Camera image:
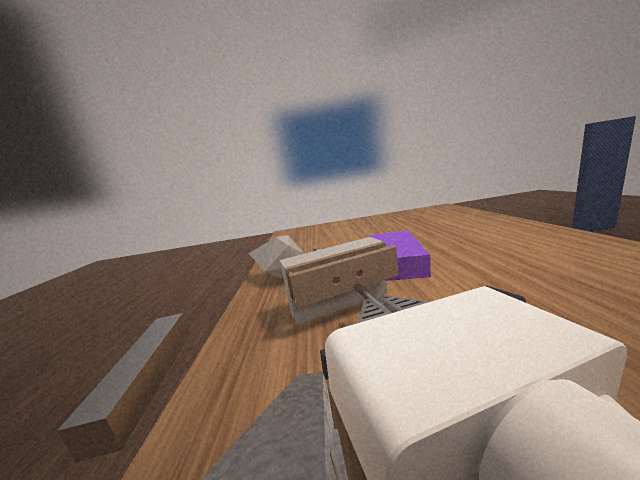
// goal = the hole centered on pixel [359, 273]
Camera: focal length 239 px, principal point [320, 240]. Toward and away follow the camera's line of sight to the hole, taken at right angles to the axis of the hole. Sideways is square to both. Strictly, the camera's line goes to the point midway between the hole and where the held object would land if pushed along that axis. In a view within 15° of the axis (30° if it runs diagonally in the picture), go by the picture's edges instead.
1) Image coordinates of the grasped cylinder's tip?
[357, 286]
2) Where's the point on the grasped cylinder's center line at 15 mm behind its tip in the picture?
[365, 293]
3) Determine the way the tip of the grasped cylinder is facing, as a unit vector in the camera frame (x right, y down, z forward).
[-0.29, -0.21, 0.93]
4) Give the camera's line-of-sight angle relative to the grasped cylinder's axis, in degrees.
34.8
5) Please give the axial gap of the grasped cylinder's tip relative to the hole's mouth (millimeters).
7.9
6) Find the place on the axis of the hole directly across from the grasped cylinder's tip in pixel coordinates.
[364, 276]
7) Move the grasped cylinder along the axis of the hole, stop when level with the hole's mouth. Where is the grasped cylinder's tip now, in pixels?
[353, 283]
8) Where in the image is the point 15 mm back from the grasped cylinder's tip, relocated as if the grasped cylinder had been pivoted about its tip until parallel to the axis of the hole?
[365, 293]
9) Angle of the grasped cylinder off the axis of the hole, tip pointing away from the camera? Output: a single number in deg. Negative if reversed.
+1.8
